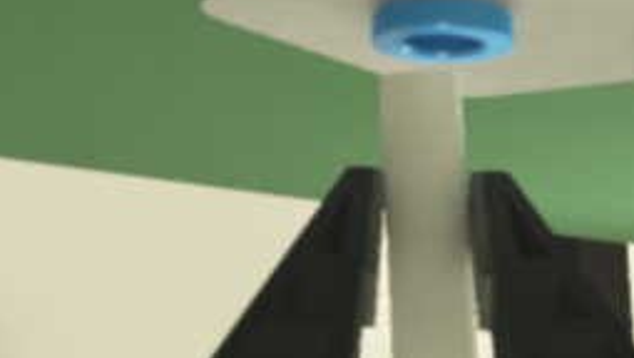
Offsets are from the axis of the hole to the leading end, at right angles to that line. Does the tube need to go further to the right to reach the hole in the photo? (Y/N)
Y
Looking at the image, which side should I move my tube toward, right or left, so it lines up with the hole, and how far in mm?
Right, 3.6 mm
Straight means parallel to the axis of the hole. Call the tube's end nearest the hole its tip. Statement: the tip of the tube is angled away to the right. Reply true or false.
false
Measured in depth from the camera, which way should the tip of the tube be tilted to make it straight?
Away from the camera
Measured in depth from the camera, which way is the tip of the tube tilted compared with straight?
Toward the camera
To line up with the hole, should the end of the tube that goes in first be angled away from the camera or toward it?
away
